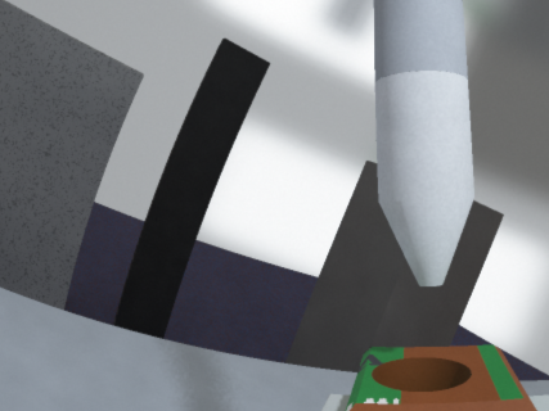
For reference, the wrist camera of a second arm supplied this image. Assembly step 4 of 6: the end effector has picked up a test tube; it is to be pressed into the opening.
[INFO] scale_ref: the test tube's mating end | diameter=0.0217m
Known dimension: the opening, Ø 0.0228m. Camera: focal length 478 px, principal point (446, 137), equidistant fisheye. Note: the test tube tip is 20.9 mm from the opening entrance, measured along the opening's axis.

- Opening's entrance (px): (421, 373)
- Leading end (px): (431, 284)
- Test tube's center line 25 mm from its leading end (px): (425, 175)
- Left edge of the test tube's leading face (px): (419, 285)
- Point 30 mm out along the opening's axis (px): (419, 245)
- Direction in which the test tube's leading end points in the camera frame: [0.05, 0.99, -0.14]
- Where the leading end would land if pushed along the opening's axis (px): (432, 370)
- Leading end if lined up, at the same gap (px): (420, 286)
